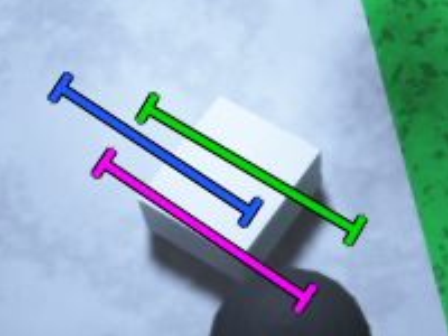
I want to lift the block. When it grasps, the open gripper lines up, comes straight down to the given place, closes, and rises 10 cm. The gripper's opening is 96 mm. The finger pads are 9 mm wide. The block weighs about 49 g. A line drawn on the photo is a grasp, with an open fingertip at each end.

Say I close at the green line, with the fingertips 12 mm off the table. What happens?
It's held firmly, and lifts cleanly.
